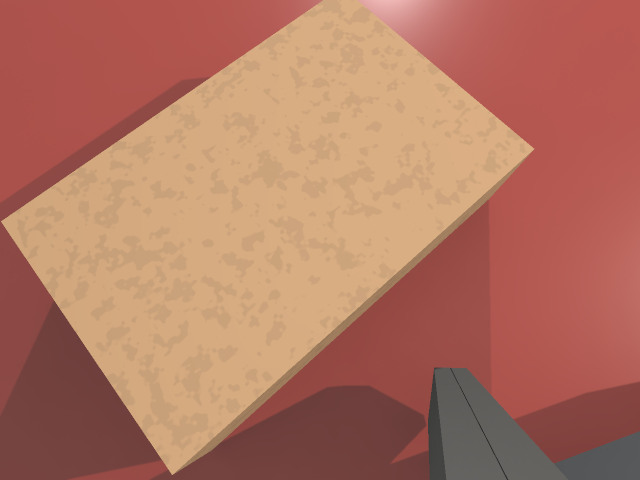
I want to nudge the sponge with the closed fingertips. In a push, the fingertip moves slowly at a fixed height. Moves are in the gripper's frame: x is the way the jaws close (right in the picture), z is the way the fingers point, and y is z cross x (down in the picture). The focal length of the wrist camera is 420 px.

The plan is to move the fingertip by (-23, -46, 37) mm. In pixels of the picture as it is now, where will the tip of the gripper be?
(342, 161)

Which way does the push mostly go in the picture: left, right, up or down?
up

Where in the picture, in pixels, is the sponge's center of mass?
(279, 208)

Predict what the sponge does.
It slides, and turns counterclockwise by about 35° (seen from above).
